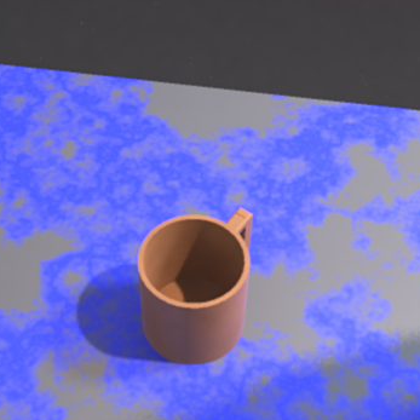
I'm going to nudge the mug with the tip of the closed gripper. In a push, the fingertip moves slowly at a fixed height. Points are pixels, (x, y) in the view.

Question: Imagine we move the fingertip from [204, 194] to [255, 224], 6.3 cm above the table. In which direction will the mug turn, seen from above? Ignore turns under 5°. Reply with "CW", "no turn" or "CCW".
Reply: CW
